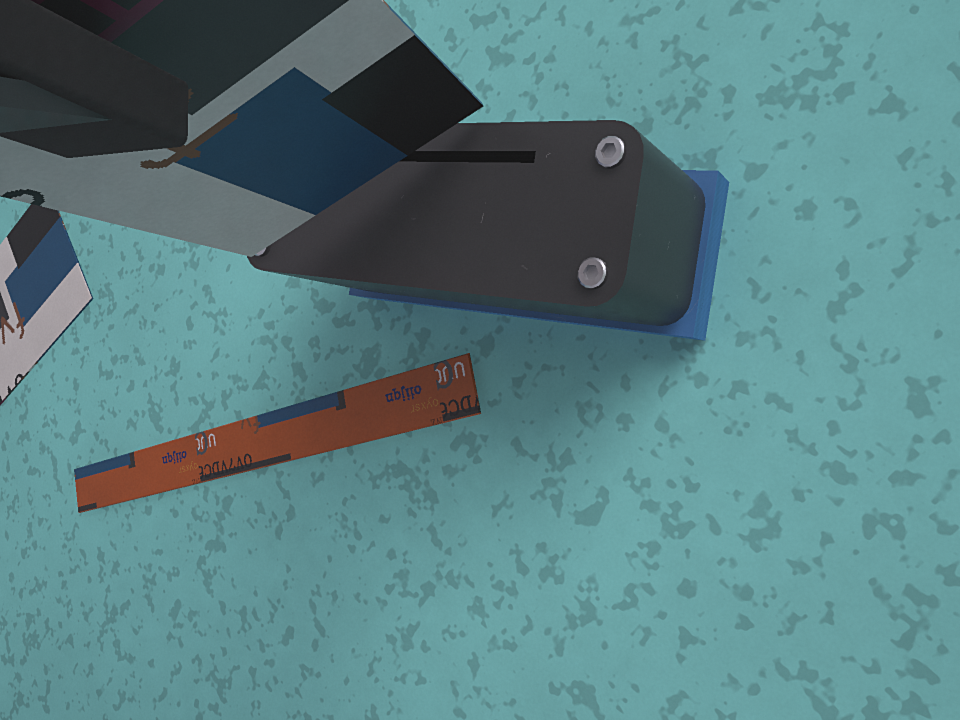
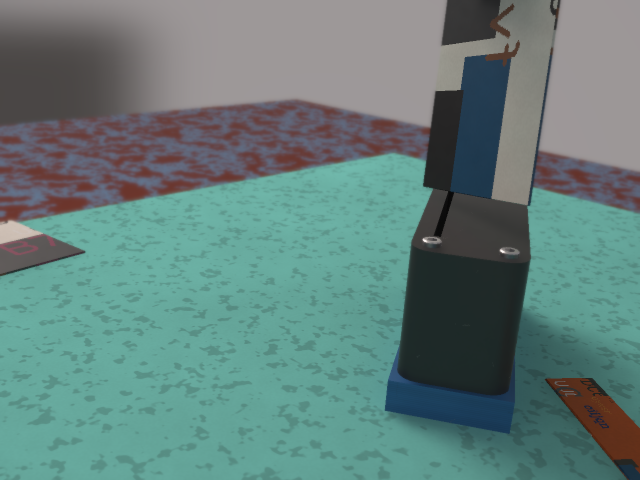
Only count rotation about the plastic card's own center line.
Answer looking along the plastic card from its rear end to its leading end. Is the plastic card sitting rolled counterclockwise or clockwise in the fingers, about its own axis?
Counterclockwise
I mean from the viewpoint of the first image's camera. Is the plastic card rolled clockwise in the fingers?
No
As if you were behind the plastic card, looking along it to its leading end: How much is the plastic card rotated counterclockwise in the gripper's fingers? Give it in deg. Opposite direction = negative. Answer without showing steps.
+28
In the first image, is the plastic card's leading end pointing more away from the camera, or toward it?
Away
